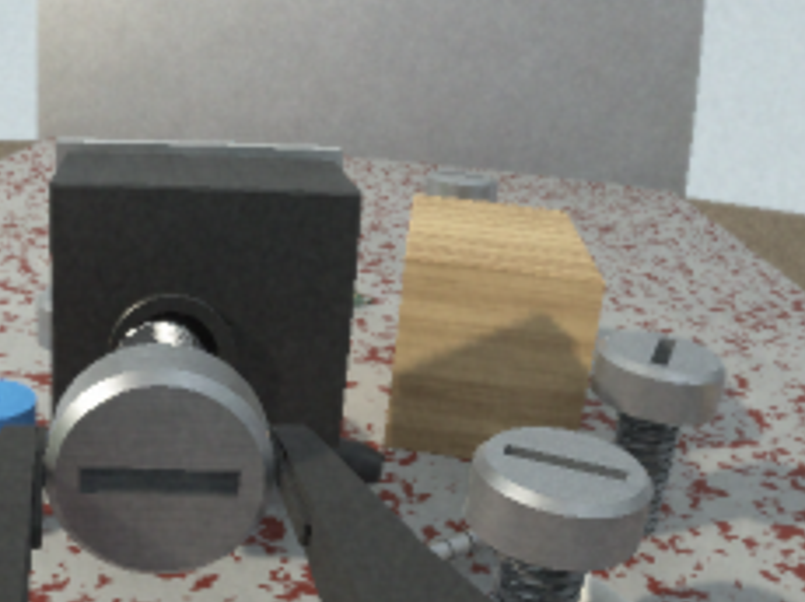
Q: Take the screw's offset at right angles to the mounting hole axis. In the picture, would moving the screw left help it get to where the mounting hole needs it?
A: No
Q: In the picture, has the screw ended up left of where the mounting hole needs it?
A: Yes
